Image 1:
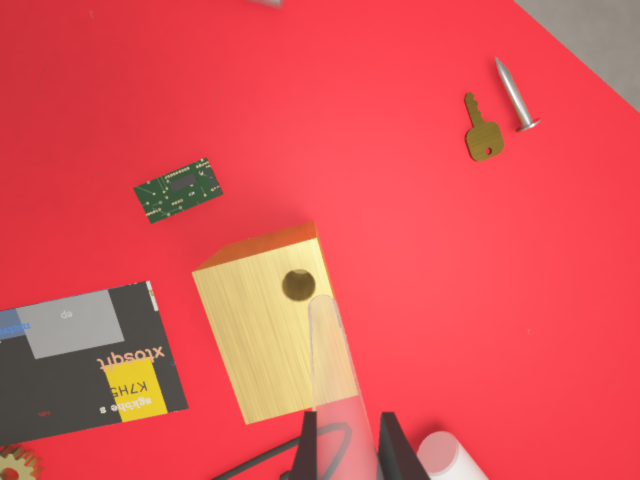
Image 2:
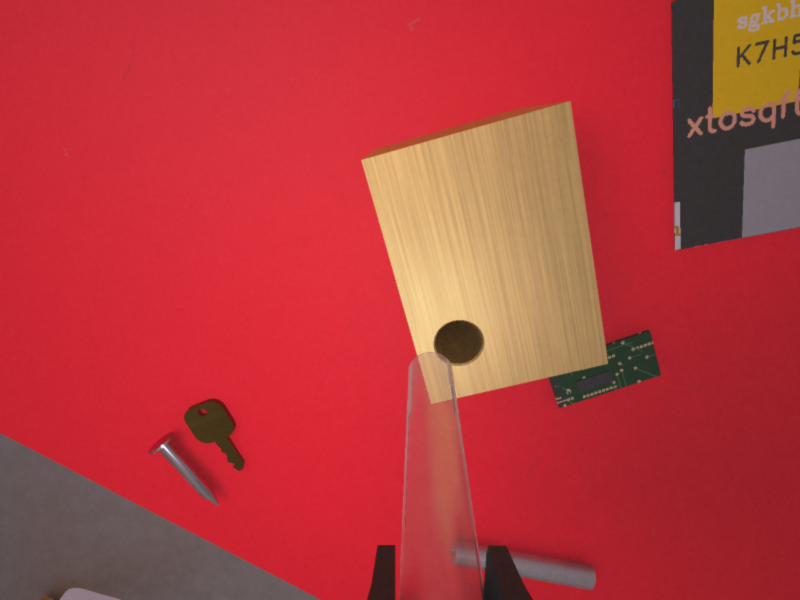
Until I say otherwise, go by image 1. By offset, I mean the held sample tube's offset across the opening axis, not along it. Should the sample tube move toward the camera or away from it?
toward
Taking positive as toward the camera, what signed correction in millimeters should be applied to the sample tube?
+1.9 mm
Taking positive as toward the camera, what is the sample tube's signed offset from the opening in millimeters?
-1.9 mm
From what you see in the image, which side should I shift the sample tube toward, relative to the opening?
The left
